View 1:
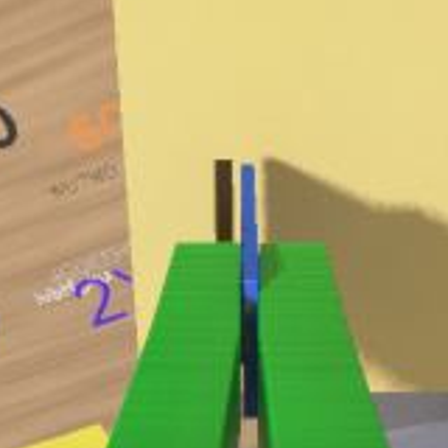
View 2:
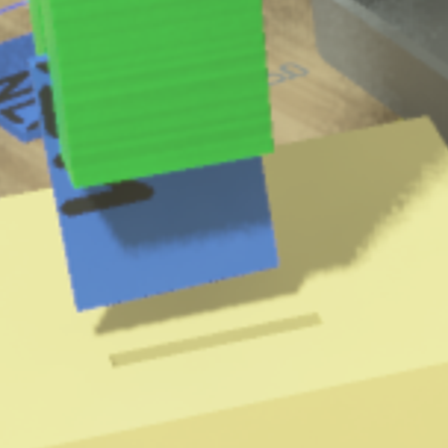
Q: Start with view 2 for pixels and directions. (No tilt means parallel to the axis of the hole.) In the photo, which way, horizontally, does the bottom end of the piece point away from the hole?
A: Right
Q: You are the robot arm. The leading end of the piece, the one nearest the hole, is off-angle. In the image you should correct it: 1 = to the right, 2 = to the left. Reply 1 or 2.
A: 2
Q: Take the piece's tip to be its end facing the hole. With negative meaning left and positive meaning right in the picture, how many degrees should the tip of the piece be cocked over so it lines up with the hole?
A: -2°
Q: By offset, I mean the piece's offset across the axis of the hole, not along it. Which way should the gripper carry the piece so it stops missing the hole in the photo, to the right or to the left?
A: It should carry it to the right.
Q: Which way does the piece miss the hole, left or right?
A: left
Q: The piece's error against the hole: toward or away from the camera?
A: Away
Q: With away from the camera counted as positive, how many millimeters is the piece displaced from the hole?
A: 3 mm
